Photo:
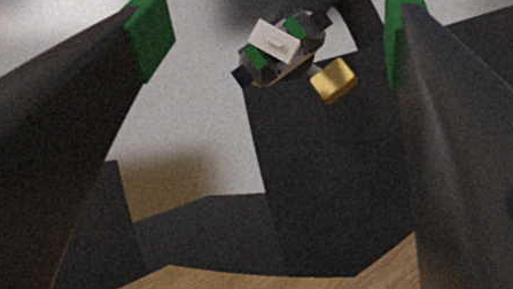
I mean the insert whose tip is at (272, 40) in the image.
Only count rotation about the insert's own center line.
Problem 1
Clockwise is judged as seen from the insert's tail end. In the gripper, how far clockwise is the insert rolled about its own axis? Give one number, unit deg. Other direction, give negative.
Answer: 26
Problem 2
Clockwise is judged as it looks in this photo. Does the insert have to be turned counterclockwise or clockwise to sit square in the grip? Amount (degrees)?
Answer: clockwise, 26 degrees
